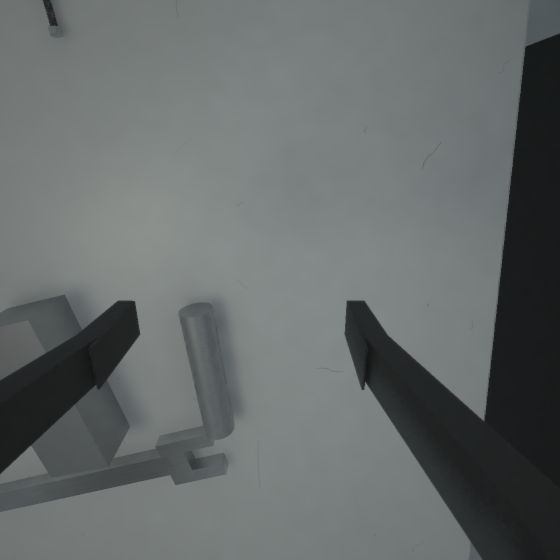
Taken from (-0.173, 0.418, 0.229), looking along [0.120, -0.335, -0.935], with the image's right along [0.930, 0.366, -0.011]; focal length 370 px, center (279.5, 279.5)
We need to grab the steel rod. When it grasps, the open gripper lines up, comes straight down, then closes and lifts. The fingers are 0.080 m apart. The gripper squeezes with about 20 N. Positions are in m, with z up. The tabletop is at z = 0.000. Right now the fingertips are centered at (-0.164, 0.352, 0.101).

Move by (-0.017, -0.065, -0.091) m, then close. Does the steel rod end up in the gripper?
Yes.

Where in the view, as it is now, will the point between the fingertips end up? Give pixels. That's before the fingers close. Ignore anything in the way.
(200, 328)
